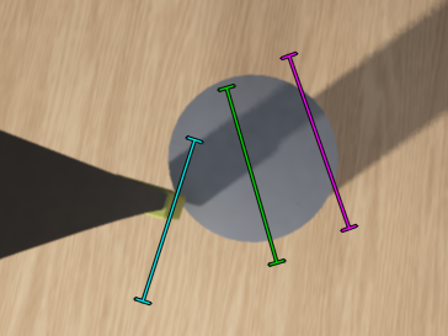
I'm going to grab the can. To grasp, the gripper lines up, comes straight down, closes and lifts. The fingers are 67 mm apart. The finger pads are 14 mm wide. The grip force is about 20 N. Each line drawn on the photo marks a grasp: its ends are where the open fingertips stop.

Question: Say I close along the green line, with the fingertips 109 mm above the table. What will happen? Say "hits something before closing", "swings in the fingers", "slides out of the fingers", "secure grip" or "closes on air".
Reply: secure grip
